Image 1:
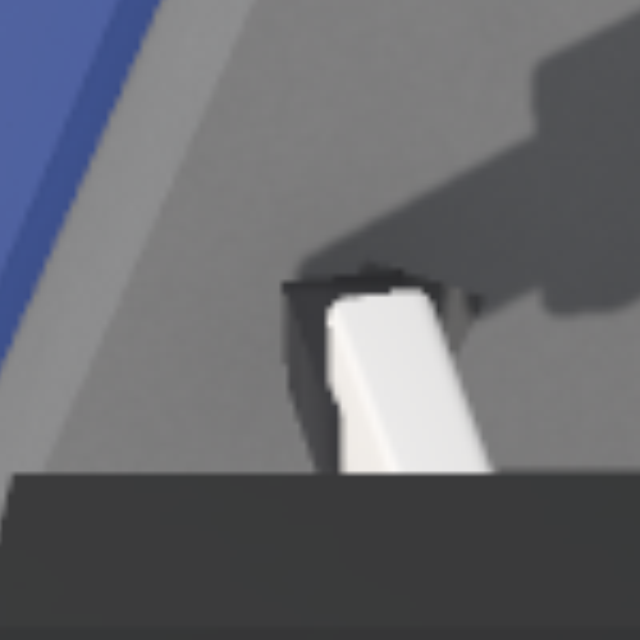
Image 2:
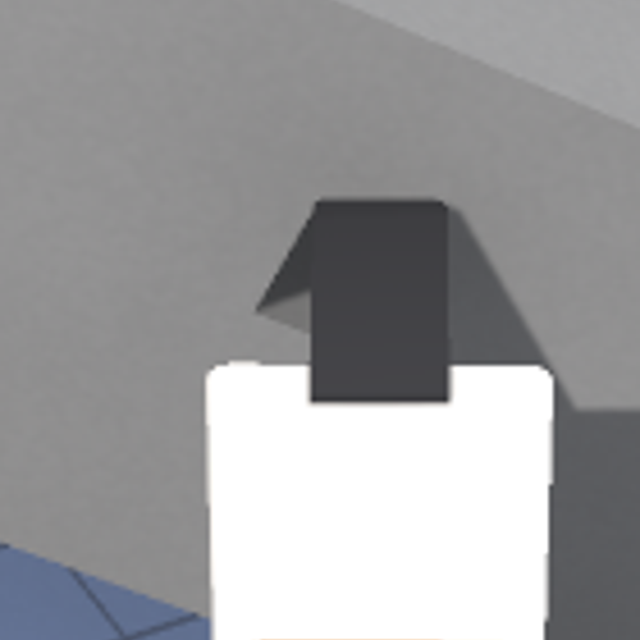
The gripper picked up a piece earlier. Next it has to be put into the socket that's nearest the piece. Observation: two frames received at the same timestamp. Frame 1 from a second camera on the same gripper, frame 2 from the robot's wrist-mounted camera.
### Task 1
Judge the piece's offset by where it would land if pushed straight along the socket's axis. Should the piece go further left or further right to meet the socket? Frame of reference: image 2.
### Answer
left

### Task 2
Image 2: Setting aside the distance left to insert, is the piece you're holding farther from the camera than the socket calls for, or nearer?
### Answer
Nearer

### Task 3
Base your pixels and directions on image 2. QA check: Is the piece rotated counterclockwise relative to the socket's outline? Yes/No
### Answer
Yes

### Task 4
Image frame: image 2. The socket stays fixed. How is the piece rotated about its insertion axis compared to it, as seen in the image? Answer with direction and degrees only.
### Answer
counterclockwise 25 degrees

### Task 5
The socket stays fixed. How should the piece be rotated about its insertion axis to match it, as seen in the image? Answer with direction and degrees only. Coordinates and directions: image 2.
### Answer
clockwise 25 degrees

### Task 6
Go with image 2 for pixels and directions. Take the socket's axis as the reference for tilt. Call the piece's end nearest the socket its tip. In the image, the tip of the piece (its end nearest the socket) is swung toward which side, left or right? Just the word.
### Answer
left

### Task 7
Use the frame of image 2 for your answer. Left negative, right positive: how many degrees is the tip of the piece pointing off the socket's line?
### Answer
-2°
